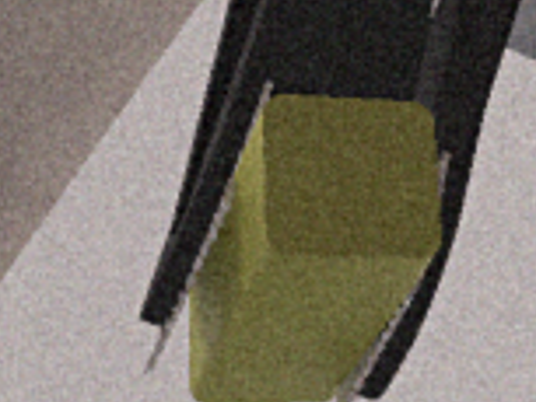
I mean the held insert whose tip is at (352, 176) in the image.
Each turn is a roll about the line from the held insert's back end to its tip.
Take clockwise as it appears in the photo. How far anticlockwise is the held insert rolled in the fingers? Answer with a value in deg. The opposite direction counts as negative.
20

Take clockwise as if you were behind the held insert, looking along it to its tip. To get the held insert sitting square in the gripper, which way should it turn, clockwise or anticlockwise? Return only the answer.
Anticlockwise

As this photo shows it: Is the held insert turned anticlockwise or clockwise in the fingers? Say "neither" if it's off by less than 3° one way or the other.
Anticlockwise

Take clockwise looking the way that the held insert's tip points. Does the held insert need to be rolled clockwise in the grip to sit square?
No
